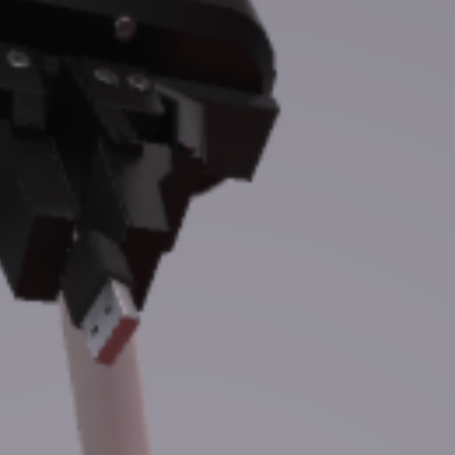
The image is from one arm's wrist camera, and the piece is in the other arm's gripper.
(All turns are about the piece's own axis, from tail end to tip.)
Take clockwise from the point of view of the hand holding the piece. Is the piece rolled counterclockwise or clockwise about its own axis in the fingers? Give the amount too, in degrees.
Counterclockwise, 17 deg

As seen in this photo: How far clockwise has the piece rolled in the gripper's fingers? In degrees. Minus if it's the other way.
17

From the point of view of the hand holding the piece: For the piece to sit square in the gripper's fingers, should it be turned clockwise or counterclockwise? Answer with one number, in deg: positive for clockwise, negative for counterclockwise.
17
